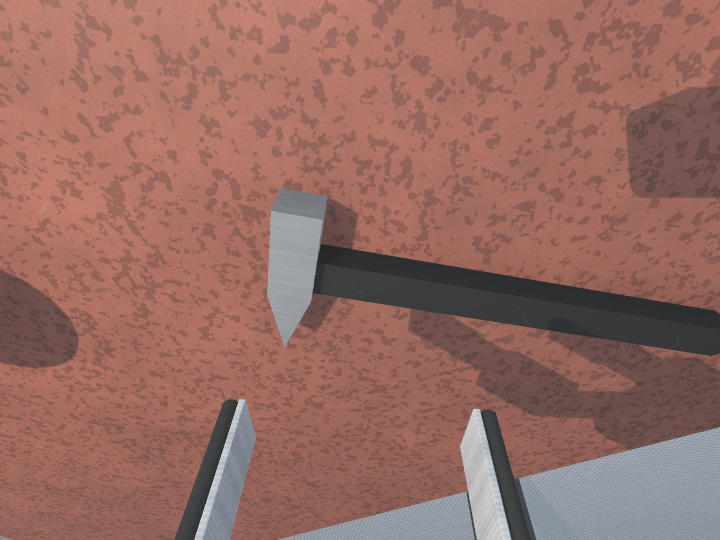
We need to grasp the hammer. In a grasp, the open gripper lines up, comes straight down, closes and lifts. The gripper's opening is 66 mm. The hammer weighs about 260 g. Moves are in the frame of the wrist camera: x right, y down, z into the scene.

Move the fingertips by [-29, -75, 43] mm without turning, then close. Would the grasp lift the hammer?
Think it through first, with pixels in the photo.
Open fingertips: [212, 202] and [369, 207]
Their height above the table: 14 mm
Way in: clear.
The fingers overlap it by 8 mm from their tips.
Width at the pads: 21 mm
Once gripped, the pads press on it head-on.
Weight: about 260 g
Center of mass: [332, 269], 35 mm horizontally from the middle of where it's gripped
The pads can hold that.
Answer: Yes.
